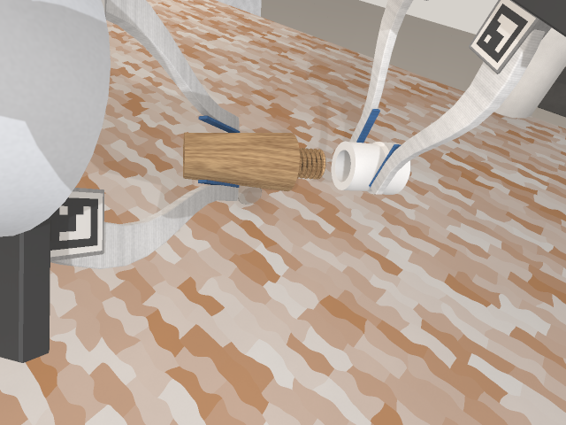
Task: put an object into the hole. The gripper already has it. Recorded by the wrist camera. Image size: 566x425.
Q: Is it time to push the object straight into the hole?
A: Yes. It's lined up and straight, so push it straight in.

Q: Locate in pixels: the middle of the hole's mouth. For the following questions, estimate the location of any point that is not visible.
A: (342, 166)

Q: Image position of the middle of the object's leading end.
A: (319, 164)

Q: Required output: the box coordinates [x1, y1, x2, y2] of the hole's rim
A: [335, 149, 350, 181]

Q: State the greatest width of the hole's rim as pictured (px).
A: 32 px

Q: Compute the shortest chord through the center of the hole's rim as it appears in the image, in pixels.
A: 16 px

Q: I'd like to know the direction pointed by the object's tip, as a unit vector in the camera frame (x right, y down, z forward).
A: [0.94, 0.01, 0.33]

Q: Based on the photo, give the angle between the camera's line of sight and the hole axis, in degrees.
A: 61°

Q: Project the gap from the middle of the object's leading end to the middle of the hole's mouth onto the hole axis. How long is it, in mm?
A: 13.6 mm

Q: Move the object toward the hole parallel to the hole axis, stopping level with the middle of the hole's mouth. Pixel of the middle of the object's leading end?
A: (342, 166)
